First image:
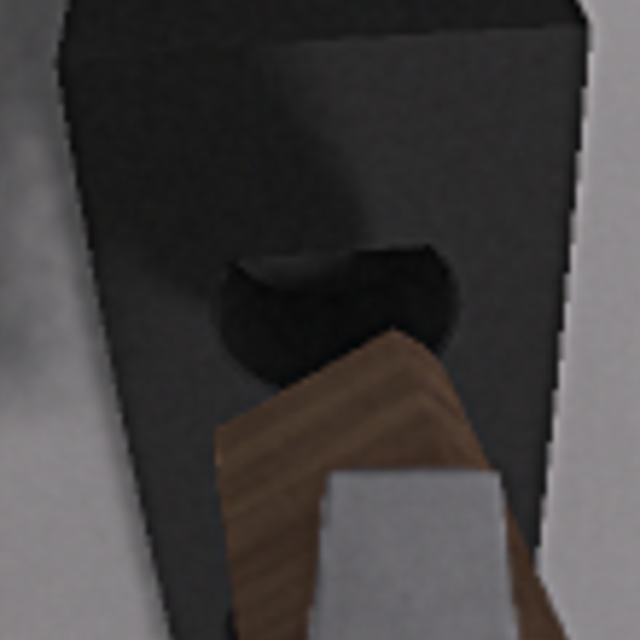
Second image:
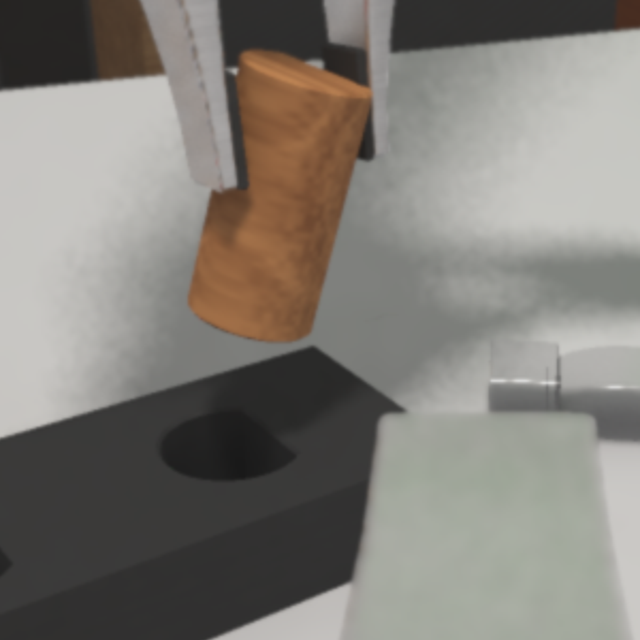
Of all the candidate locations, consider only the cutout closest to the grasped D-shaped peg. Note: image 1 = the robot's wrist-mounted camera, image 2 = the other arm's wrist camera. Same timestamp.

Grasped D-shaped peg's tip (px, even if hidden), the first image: (336, 429)
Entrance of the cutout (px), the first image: (336, 315)
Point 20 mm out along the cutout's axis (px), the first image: (357, 474)
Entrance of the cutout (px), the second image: (230, 442)
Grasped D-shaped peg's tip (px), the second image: (249, 316)
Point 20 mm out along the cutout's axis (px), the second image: (223, 329)
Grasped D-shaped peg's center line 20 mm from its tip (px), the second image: (278, 195)
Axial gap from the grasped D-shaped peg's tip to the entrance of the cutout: 20.1 mm
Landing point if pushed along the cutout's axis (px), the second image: (256, 428)
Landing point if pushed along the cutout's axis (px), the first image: (317, 270)

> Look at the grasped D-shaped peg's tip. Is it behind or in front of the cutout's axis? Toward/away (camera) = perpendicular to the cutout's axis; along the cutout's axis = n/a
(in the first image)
In front

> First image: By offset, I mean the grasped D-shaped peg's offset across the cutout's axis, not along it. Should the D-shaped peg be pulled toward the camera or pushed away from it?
pushed

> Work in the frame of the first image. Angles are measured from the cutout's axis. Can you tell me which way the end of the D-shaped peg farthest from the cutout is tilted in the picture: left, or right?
Right

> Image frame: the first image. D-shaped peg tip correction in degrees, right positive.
5

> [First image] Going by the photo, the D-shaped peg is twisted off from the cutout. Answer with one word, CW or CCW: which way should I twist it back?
CW

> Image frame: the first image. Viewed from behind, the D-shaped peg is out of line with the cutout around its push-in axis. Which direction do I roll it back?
Clockwise

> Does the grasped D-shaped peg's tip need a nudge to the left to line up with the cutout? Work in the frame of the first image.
No

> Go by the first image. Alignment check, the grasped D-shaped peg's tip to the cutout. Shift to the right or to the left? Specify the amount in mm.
1.2 mm right

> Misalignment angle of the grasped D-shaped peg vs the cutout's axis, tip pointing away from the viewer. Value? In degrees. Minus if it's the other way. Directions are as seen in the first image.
+15

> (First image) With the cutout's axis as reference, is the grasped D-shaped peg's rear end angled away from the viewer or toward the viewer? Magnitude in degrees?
15° toward

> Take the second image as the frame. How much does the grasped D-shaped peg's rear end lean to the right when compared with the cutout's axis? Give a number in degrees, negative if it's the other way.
+16

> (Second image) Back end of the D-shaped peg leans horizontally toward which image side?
Right
